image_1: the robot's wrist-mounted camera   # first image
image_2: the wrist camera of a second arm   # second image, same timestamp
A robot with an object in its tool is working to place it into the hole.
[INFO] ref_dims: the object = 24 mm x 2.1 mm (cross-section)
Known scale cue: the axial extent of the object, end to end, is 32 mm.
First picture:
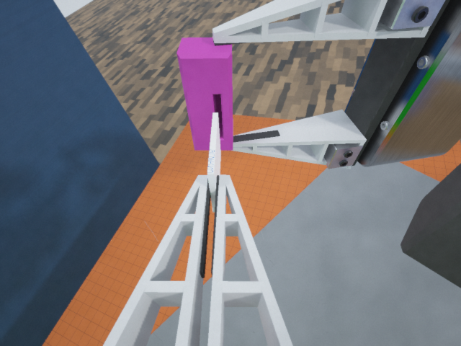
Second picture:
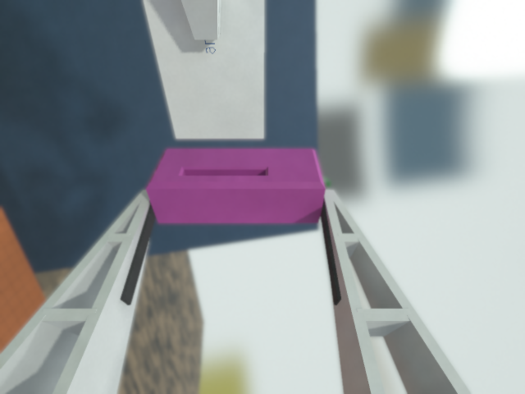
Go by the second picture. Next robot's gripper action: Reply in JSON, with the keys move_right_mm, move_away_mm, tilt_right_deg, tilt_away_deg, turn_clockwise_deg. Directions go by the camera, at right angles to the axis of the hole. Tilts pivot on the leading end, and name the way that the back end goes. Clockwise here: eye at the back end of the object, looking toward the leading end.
{"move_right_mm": 0.0, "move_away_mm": 0.0, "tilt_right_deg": 0, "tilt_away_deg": 0, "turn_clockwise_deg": 0}
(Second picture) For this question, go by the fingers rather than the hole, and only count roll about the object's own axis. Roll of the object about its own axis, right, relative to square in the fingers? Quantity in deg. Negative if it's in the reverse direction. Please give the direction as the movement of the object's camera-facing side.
0.0
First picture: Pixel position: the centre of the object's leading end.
[217, 135]
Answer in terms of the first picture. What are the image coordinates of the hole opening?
[218, 119]
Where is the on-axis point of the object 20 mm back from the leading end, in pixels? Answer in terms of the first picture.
[214, 169]
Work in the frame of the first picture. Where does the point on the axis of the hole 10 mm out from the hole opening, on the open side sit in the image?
[217, 133]
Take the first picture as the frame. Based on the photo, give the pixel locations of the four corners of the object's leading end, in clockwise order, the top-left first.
[212, 112], [218, 112], [220, 154], [216, 154]
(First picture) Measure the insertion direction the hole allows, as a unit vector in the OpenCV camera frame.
[0.01, -0.77, 0.64]
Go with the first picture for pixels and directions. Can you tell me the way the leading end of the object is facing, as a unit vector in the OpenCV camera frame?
[0.01, -0.77, 0.64]
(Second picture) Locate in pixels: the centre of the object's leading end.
[220, 137]
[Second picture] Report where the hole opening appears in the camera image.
[224, 171]
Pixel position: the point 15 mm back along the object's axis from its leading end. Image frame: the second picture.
[213, 81]
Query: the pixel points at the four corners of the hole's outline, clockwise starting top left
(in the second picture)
[183, 167], [266, 167], [266, 174], [181, 174]
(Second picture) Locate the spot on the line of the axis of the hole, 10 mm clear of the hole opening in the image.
[220, 141]
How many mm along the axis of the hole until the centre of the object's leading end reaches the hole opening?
11.4 mm
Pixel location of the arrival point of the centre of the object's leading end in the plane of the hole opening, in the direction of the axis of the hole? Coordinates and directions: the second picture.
[224, 171]
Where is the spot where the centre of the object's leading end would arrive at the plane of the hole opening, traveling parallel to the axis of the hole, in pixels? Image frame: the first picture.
[218, 119]
